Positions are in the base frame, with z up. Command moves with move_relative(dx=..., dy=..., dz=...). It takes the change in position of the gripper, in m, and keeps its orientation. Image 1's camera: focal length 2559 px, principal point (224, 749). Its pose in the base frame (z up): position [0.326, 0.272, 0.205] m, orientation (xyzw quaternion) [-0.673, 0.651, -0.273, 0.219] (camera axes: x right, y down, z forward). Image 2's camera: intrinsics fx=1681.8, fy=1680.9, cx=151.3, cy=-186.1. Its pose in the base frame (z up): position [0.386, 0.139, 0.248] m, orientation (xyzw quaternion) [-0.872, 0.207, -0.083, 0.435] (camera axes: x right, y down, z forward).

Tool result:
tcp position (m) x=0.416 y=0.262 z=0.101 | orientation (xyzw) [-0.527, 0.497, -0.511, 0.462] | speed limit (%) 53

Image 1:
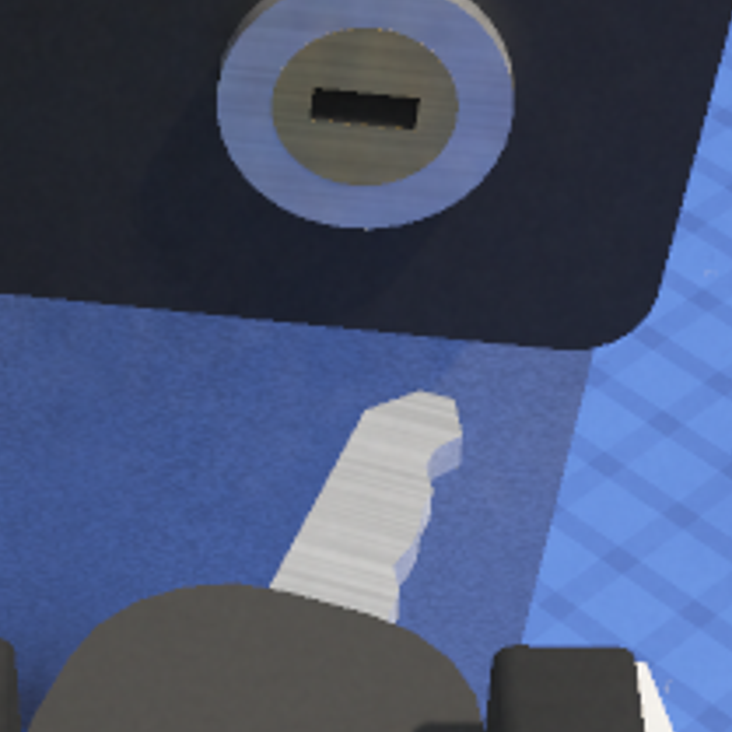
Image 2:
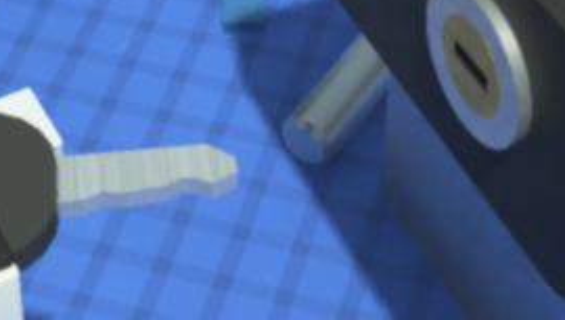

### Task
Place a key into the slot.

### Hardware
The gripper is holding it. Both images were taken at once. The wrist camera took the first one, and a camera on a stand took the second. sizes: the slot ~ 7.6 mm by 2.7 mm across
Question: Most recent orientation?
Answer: [-0.527, 0.497, -0.511, 0.462]
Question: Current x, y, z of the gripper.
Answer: x=0.416 y=0.262 z=0.101
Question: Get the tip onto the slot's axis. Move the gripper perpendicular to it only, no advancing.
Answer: move_relative(dx=0.000, dy=0.005, dz=-0.002)
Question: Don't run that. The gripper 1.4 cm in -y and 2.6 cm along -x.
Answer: move_relative(dx=-0.026, dy=-0.014, dz=0.000)
